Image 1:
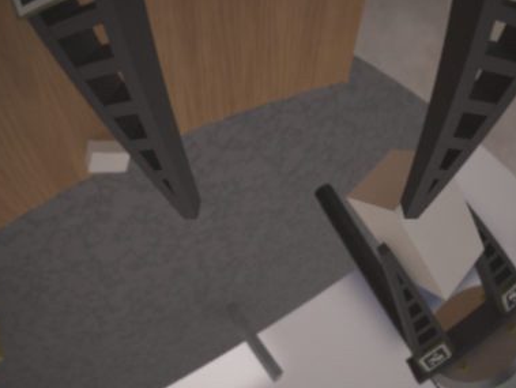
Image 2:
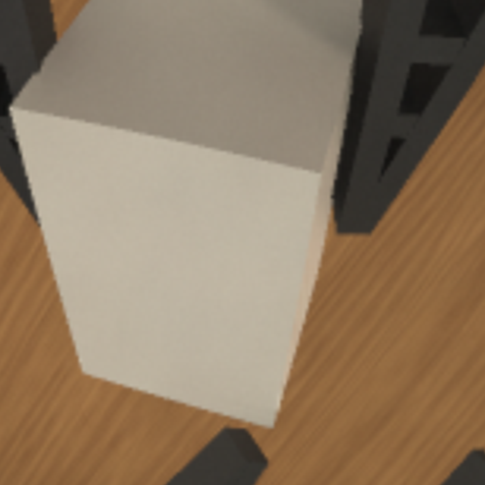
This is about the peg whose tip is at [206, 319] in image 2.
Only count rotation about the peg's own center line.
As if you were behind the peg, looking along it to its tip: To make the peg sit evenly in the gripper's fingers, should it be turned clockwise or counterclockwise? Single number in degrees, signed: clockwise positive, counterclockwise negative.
-17.5
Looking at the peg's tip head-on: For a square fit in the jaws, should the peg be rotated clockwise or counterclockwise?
Clockwise
